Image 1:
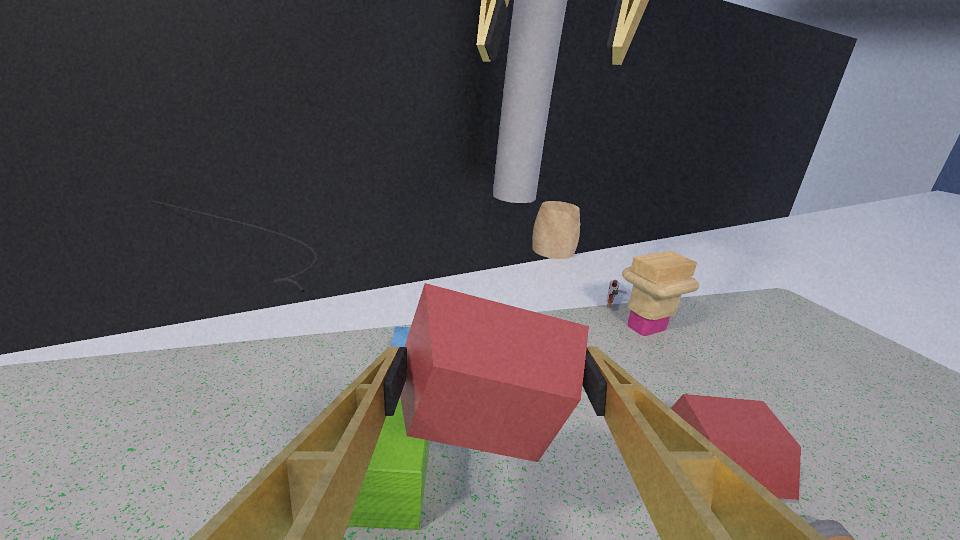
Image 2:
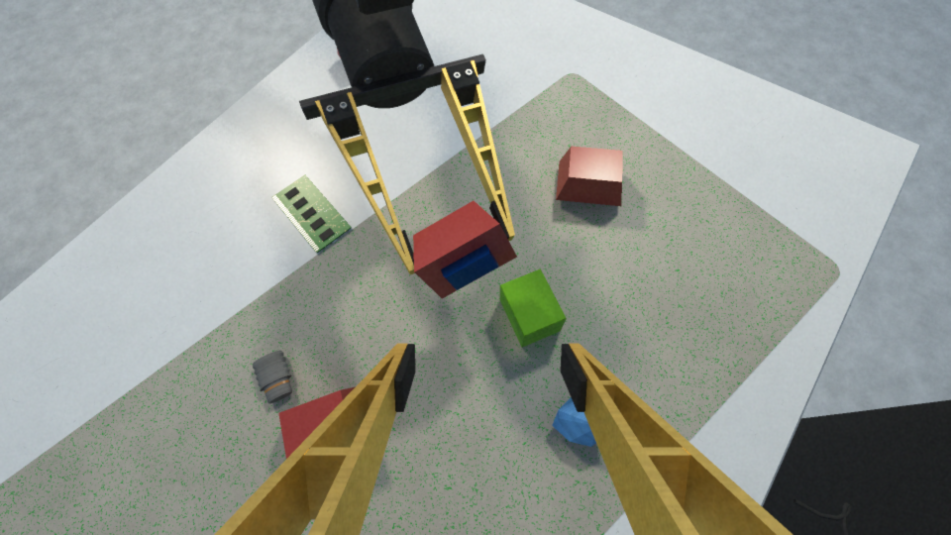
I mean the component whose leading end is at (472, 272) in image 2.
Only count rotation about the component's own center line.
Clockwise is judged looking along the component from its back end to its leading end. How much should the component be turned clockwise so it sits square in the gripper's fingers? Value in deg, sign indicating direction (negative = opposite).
-18
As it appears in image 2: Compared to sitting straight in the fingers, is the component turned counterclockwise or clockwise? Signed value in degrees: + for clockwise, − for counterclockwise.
-18
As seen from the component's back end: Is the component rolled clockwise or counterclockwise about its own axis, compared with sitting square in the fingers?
clockwise
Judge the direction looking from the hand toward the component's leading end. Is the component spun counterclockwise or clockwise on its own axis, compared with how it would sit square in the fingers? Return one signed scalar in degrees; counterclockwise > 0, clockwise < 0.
-18
